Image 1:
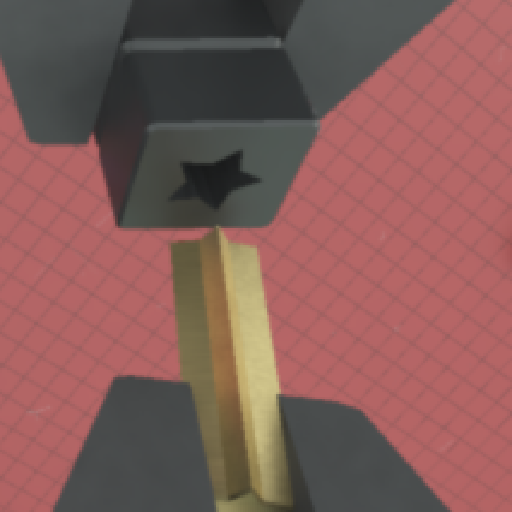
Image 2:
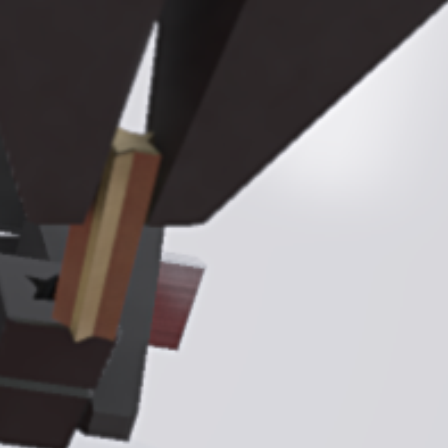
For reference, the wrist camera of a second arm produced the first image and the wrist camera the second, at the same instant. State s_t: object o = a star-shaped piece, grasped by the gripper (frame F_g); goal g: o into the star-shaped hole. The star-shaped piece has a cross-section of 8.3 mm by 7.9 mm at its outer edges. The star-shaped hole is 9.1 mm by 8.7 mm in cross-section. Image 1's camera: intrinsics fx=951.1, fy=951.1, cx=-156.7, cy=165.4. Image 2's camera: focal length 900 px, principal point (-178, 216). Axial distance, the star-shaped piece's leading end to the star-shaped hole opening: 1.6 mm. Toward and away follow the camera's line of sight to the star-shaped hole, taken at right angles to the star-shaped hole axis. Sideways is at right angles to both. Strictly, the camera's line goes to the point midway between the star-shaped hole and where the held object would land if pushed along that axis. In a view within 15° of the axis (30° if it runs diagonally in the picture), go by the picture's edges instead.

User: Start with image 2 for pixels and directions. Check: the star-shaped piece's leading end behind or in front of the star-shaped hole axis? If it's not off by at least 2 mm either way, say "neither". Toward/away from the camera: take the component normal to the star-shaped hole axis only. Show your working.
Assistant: Image 2: tip at (85, 324), star-shaped hole at (55, 291)
Image 1: tip at (209, 250), star-shaped hole at (213, 181)
Let g be the gap along the axis, d the offset away from image 2's camera, and s the offset to the right in image 2
s ≈ 5.3 mm
In image 2 it looks -2.6 mm out along the axis: 0.85 g + 0.53 d - 0.01 s = -2.6
In image 1 it looks 6.5 mm out along the axis: 0.79 g - 0.38 d + 0.48 s = 6.5
Solving: g = 1.5 mm, d = -7.2 mm
=> In front

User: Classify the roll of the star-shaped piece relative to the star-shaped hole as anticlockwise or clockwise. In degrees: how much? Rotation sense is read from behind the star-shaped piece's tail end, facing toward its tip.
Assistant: Anticlockwise, 23°

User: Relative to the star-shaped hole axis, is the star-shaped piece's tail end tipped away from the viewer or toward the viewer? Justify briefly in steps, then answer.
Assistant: If it were straight, the star-shaped piece would be seen about 57° from end-on
It's seen about 53° from end-on
Its tail end leans 57 - 53 = 4° toward the viewer, so its tip points away from the viewer
=> Toward

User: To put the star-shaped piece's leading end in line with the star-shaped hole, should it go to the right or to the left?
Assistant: Left

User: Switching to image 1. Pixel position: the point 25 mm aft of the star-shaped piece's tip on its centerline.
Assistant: (238, 487)

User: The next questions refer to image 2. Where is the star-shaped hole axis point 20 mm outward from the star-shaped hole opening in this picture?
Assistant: (104, 167)

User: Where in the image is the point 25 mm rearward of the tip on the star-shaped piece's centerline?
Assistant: (123, 155)

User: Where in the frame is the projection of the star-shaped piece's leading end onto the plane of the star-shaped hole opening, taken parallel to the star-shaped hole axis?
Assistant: (81, 334)

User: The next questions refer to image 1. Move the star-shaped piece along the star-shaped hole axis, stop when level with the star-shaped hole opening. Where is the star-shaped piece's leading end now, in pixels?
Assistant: (205, 238)

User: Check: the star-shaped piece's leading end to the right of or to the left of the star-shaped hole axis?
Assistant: Left

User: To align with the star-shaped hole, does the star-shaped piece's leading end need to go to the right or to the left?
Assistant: Right
